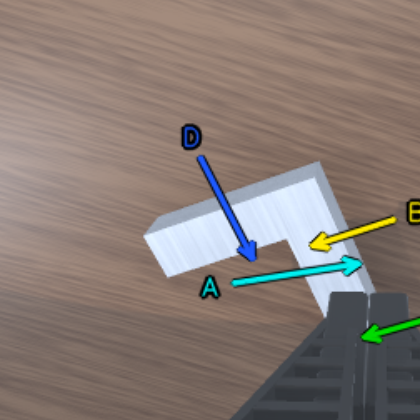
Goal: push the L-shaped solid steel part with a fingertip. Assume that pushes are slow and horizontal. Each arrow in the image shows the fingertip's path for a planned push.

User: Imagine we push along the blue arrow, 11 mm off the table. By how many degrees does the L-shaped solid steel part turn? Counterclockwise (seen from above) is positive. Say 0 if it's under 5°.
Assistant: 17
